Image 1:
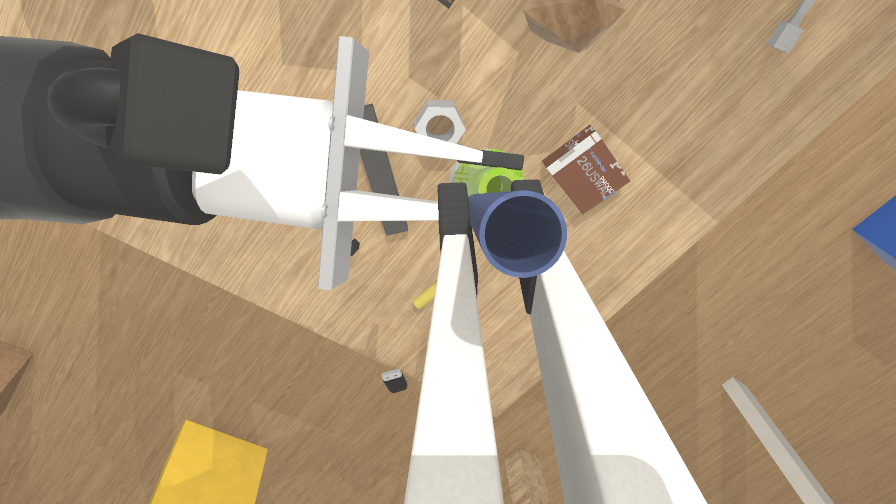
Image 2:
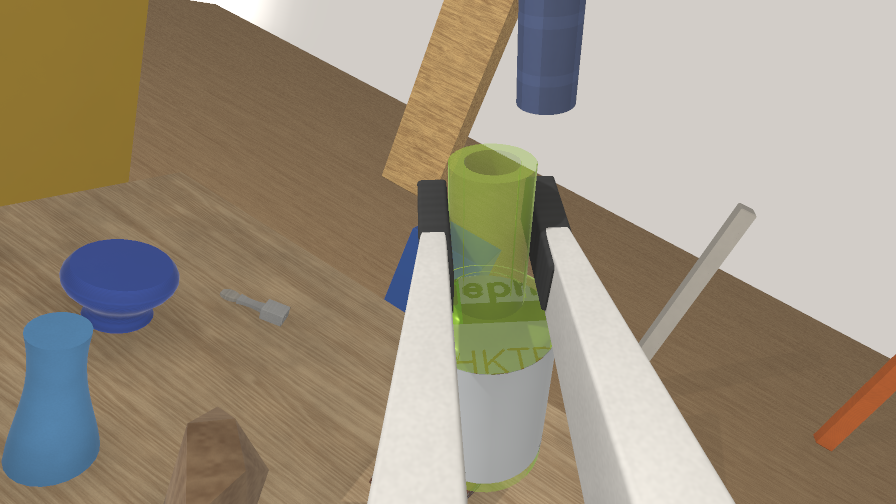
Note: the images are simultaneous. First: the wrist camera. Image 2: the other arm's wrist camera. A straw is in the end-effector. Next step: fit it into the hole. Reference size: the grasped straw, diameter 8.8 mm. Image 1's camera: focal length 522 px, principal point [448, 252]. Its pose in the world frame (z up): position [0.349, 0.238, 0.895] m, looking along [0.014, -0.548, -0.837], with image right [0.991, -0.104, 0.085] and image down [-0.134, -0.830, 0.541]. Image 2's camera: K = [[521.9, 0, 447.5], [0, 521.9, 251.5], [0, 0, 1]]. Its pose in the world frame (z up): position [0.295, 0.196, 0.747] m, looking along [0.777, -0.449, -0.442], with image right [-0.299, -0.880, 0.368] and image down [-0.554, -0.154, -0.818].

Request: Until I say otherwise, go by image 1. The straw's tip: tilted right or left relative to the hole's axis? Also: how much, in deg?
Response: Right, 3°

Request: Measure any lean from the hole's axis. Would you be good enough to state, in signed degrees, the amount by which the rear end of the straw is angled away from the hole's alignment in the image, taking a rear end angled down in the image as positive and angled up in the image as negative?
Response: -3°

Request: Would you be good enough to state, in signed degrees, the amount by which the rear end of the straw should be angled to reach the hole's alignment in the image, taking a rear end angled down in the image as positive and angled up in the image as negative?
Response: +3°

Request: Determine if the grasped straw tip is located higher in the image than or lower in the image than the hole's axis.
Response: Lower

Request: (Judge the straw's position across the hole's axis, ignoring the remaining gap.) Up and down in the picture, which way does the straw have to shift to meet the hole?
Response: Up
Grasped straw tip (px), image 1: [476, 206]
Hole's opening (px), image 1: [500, 189]
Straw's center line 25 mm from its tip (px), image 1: [479, 208]
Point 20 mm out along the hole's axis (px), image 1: [508, 192]
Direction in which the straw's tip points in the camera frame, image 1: [0.02, -0.11, 0.99]
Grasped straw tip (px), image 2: [545, 102]
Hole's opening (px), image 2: [492, 162]
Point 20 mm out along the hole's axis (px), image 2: [497, 46]
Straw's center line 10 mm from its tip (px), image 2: [550, 33]
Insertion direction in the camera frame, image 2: [0.01, 0.81, 0.58]
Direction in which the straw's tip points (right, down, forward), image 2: [0.06, 0.77, 0.63]
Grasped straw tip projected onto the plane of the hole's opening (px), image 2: [537, 185]
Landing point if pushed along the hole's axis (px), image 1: [473, 203]
